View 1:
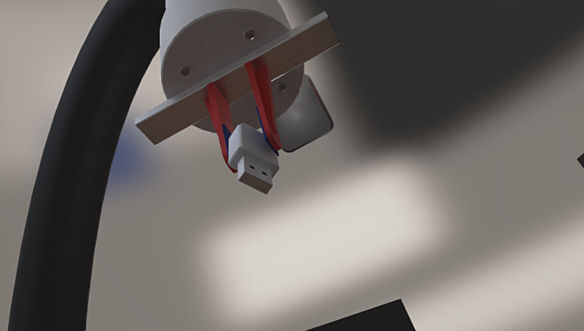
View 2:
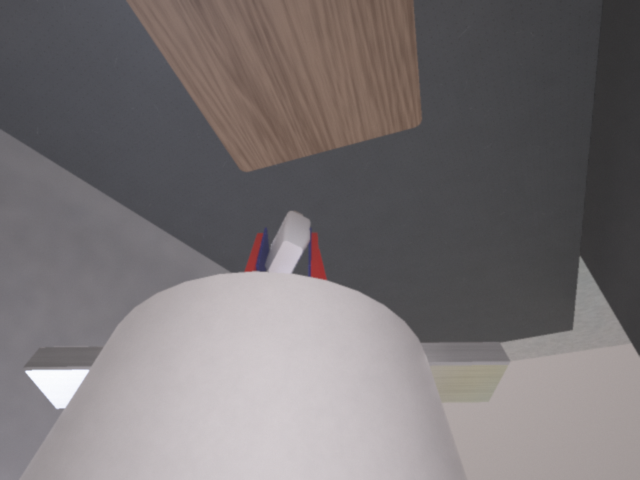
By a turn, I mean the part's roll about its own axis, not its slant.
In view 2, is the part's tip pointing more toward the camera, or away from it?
away
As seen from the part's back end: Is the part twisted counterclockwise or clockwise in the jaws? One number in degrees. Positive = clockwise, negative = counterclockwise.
28
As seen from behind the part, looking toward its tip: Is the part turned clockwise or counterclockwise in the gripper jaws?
clockwise
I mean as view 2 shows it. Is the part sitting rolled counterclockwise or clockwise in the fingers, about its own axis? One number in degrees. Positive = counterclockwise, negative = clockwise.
-28
